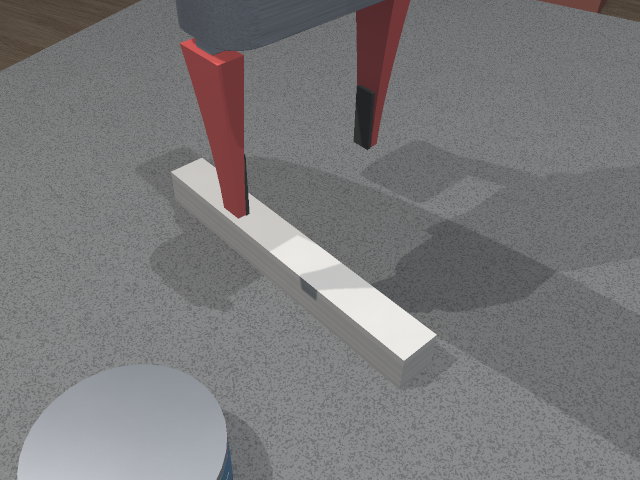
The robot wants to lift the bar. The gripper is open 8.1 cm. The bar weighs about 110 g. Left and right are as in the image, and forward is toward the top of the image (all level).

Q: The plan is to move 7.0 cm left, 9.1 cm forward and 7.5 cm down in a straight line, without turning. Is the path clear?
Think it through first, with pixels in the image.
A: Path of the gripper's tip: (305, 175) to (206, 183)
Height above the table: 8.2 cm to 0.7 cm
Nothing is in the way.
Answer: Yes
